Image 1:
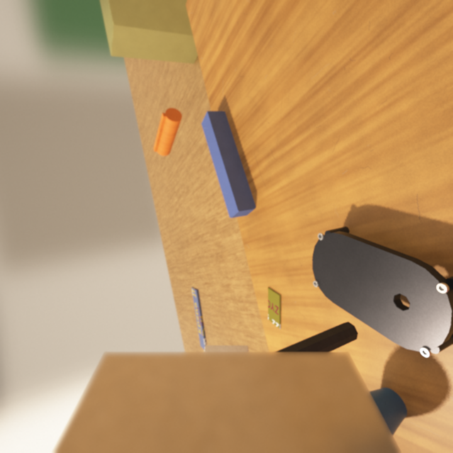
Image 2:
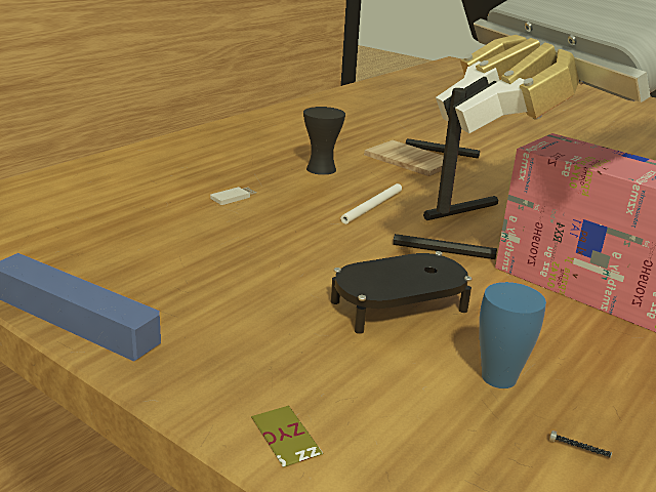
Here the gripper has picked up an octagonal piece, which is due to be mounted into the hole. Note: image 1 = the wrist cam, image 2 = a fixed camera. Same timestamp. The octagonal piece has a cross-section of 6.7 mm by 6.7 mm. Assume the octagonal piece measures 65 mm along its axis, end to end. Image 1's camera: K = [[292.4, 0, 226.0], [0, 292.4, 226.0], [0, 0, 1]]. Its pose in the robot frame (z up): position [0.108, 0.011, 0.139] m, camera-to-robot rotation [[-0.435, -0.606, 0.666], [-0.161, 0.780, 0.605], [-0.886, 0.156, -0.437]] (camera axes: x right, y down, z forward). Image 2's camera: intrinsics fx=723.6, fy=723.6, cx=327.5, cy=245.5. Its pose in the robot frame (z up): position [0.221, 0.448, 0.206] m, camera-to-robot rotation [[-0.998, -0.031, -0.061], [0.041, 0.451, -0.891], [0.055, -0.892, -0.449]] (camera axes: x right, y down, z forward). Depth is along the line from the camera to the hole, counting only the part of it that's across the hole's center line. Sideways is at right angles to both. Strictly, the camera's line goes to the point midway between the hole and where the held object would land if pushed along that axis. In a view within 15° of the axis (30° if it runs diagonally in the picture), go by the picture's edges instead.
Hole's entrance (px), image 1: [401, 302]
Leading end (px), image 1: [350, 330]
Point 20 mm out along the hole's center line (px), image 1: [370, 315]
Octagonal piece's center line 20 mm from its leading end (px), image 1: [310, 348]
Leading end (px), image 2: [442, 211]
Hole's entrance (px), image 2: [430, 269]
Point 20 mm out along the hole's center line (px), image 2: [435, 237]
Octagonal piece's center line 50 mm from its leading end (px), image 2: [455, 119]
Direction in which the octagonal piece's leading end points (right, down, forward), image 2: [-0.06, 0.89, 0.45]
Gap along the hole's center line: 34.9 mm
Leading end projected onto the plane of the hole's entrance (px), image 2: [434, 269]
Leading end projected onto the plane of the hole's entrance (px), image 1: [407, 305]
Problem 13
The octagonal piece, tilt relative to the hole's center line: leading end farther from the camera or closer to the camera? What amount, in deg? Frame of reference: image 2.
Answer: 0.0 degrees
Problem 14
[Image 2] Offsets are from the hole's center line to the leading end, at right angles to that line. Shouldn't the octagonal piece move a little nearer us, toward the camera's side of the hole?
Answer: Yes
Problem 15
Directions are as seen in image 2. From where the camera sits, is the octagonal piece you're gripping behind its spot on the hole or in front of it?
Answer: Behind
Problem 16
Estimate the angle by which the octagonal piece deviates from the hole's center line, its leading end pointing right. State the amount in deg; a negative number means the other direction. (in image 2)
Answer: 0.0
